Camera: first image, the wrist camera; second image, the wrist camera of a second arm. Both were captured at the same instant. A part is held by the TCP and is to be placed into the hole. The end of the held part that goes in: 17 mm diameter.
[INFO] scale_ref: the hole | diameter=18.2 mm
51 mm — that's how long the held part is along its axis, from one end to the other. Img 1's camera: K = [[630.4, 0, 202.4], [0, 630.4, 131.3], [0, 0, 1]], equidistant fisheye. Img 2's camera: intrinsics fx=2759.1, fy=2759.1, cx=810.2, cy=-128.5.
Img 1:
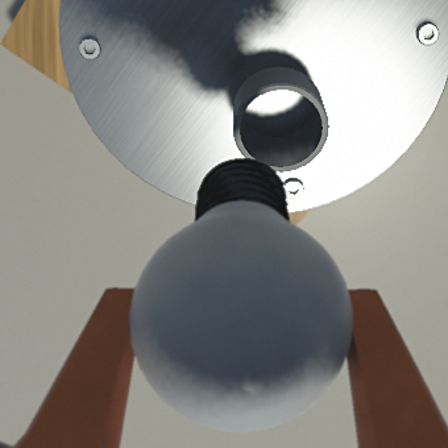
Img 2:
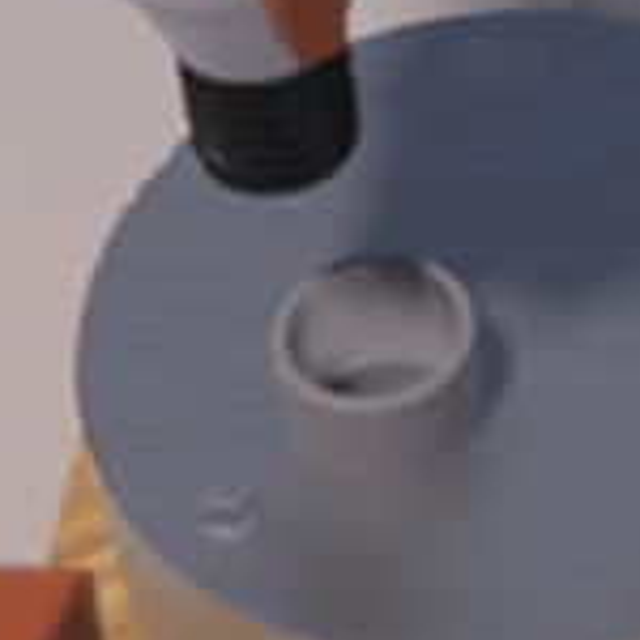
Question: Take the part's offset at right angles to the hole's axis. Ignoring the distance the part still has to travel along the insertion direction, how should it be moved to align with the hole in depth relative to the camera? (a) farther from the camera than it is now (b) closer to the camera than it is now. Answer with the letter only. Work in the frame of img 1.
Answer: b
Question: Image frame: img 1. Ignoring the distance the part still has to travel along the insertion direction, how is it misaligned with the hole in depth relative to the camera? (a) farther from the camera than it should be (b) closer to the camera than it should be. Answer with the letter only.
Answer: a
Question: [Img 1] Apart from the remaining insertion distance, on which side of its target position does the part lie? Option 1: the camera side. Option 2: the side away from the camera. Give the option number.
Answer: 2
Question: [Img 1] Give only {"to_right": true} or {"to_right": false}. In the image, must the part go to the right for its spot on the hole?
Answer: {"to_right": true}
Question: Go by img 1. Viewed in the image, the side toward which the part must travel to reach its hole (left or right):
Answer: Right
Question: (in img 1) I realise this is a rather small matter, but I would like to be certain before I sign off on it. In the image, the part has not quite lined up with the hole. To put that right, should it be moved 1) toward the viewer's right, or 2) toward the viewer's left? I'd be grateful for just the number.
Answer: 1
